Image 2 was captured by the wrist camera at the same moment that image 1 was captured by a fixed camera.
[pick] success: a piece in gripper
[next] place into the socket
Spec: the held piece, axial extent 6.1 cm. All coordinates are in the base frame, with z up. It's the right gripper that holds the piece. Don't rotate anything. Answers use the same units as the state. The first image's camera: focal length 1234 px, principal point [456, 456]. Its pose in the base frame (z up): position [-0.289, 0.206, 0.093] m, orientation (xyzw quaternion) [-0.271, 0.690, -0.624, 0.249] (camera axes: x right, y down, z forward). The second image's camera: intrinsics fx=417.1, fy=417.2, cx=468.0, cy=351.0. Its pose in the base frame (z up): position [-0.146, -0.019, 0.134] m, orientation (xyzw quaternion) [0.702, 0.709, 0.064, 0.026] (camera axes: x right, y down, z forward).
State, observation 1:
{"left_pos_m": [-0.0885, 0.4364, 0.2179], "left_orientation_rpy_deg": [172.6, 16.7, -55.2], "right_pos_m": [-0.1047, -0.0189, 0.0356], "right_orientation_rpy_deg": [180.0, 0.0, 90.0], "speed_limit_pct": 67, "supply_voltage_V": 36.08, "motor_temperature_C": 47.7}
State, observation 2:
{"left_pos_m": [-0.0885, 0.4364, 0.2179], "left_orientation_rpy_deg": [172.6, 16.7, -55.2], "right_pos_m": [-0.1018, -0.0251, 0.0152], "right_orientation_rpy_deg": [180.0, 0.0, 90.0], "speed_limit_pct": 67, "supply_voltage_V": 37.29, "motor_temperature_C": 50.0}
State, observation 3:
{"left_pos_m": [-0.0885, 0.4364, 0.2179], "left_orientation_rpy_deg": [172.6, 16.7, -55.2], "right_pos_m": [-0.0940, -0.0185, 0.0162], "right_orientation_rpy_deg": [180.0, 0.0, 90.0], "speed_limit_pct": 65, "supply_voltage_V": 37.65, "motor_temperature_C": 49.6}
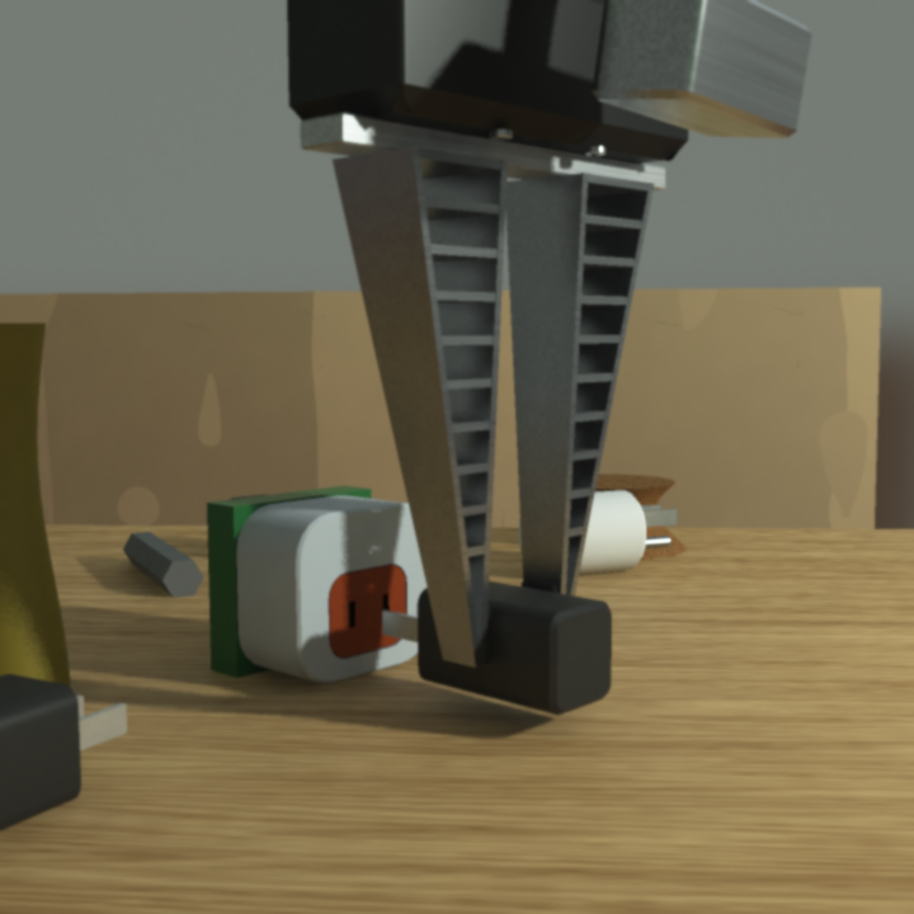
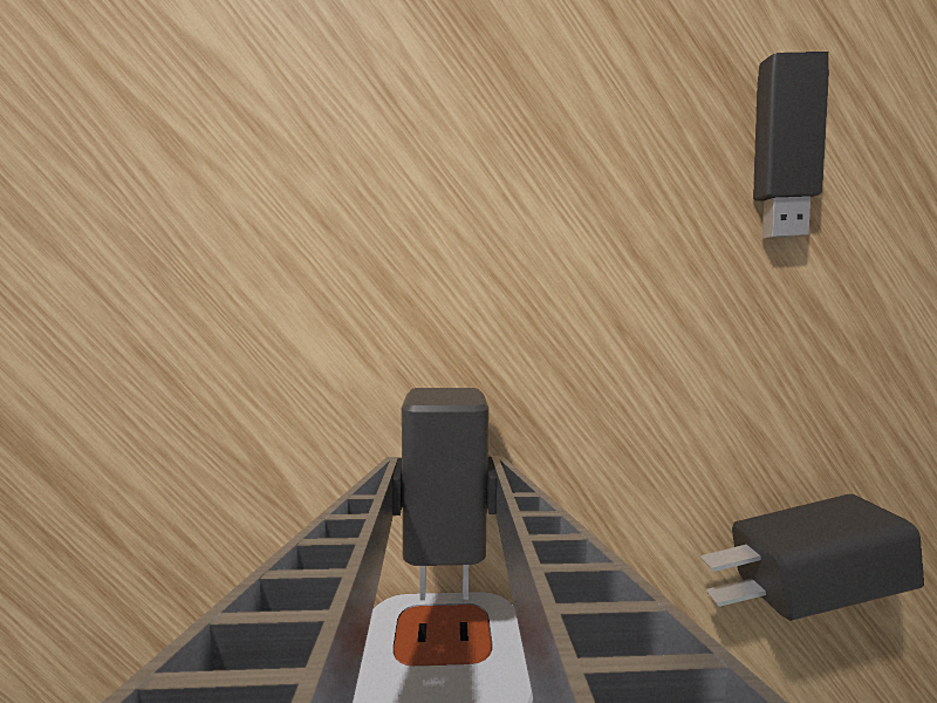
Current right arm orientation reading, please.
[180.0, 0.0, 90.0]

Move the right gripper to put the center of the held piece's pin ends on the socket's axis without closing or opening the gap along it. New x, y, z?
[-0.0940, -0.0188, 0.0162]

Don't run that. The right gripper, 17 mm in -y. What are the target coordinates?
[-0.0940, -0.0355, 0.0162]

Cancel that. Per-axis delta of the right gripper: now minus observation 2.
[0.0078, 0.0066, 0.0010]
